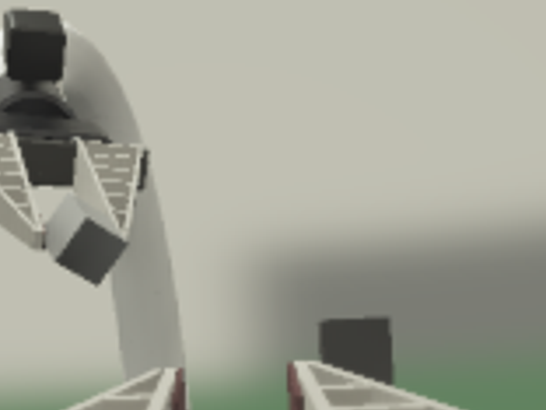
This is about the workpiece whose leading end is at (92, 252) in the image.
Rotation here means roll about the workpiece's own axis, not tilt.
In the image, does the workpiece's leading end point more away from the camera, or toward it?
Toward
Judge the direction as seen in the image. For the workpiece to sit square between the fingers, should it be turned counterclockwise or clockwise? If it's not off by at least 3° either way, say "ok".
Counterclockwise
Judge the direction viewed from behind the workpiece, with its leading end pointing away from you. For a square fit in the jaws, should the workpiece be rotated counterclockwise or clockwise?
Clockwise
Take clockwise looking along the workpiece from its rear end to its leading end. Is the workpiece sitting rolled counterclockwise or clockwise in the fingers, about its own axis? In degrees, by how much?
Counterclockwise, 30°
